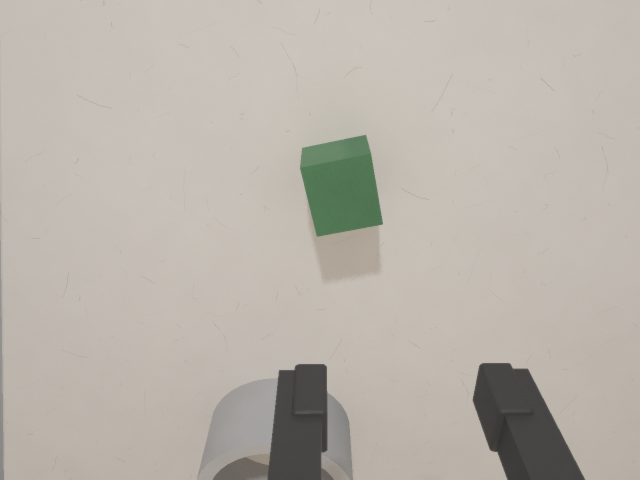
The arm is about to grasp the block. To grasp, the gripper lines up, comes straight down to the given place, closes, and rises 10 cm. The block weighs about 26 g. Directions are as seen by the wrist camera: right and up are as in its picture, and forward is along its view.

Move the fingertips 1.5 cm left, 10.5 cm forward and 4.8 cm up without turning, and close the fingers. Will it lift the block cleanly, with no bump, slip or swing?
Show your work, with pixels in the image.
Open fingertips: (293, 225) and (378, 224)
Their height above the table: 0.8 cm
Way in: clear.
The fingers overlap it by 1.8 cm from their tips.
They meet a corner or a slope.
That's too steep for friction to hold.
Answer: No

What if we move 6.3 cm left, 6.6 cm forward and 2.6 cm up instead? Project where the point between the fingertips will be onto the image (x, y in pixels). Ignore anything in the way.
(223, 275)
